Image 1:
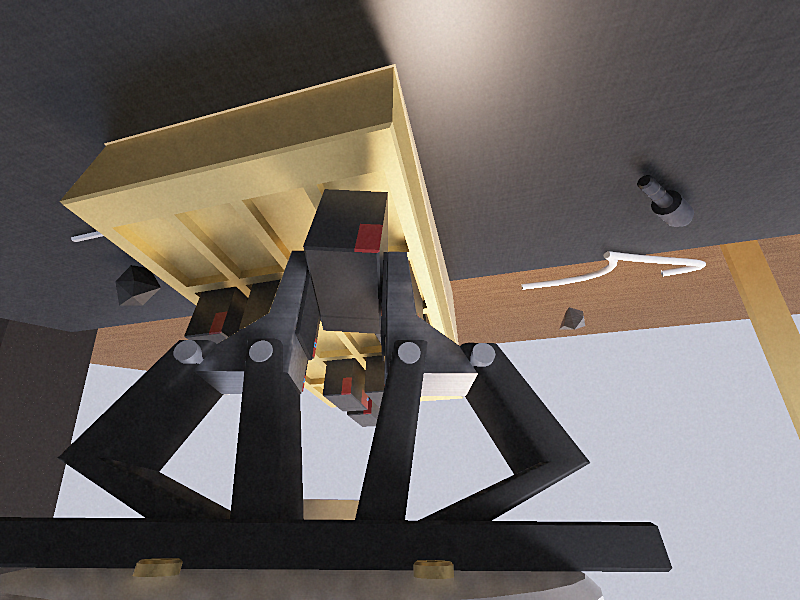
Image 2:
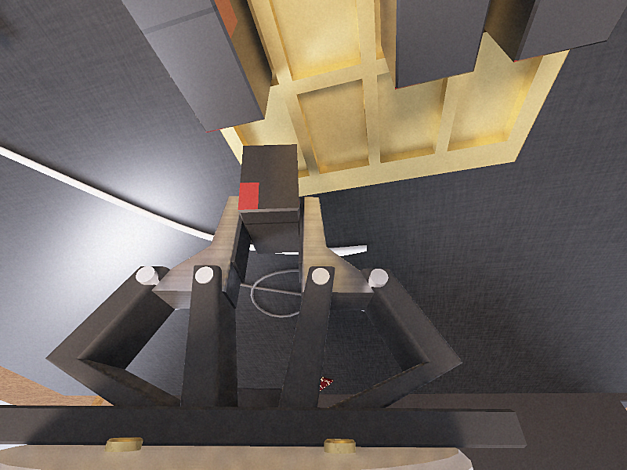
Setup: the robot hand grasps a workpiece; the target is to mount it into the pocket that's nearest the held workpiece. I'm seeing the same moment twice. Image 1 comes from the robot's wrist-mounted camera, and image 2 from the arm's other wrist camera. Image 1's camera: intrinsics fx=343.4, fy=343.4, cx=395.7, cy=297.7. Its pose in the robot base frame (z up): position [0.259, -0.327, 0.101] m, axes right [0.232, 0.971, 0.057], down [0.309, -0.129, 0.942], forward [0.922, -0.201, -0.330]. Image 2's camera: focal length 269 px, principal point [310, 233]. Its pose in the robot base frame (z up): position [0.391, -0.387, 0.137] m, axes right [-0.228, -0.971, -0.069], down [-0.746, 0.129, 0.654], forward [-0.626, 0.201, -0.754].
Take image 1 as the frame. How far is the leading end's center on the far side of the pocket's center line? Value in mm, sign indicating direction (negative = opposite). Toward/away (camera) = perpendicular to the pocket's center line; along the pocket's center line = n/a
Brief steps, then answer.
Image 1: leading end at [360, 236], pocket at [367, 221]
Image 2: leading end at [275, 175], pocket at [272, 147]
Let g be the gap along the axis, d the offset away from image 1's camera, and s the offset to the right in image 1
s ≈ -2.0 mm
In image 1 it looks 4.5 mm out along the axis: 0.69 g + 0.73 d + 0.01 s = 4.5
In image 2 it looks 9.5 mm out along the axis: 0.63 g - 0.77 d + 0.06 s = 9.5
Solving: g = 10.6 mm, d = -3.8 mm
Final answer: -3.8
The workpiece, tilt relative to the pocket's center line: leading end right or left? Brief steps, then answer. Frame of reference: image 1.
Leading end at [360, 236]
20 mm back along its center line: [350, 282]
If it were straight, that would be at [355, 289]
The difference has a component of 5.5 px left
At about 3.75 px/mm, that's 5.5 / 3.75 = 1.5 mm
Its back end leans asin(1.5 / 20) = 4° that way, so its leading end points right
Final answer: Right
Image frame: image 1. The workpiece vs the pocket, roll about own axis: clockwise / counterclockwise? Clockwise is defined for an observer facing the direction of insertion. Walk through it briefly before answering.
Across its leading end, its midline runs from [334, 234] to [386, 237]
Matched to the pocket, that would run from [335, 239] to [385, 232]
So it's rolled about 14° clockwise
Final answer: Clockwise
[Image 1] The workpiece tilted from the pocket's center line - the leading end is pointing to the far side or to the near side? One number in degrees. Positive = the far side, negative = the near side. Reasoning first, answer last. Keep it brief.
If it were straight, the workpiece would be seen about 46° from end-on
It's seen about 39° from end-on
Its back end leans 46 - 39 = 7° to the near side, so its leading end points to the far side
Final answer: 7
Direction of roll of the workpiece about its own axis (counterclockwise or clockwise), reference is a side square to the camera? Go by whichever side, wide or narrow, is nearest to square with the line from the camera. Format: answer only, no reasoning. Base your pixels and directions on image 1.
Counterclockwise
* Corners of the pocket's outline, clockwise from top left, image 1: [316, 184], [384, 170], [409, 251], [355, 260]
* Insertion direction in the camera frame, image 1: [0.01, -0.83, 0.56]
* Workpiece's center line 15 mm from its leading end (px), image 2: [274, 209]
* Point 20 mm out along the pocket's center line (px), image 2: [267, 185]
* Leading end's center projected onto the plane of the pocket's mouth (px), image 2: [277, 156]
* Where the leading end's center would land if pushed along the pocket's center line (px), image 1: [362, 212]
